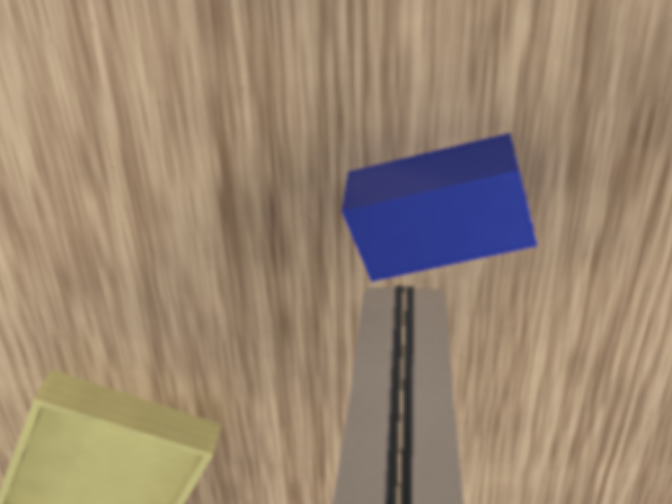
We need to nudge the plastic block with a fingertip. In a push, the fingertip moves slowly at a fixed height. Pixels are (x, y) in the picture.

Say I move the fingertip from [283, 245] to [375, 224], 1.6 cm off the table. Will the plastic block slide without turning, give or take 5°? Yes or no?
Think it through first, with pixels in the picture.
In the picture, it goes mostly right.
The center of mass is at [440, 207].
The push's line passes through the center of mass.
Pushing right, through the center of mass, slides it with almost no turn.
Answer: Yes
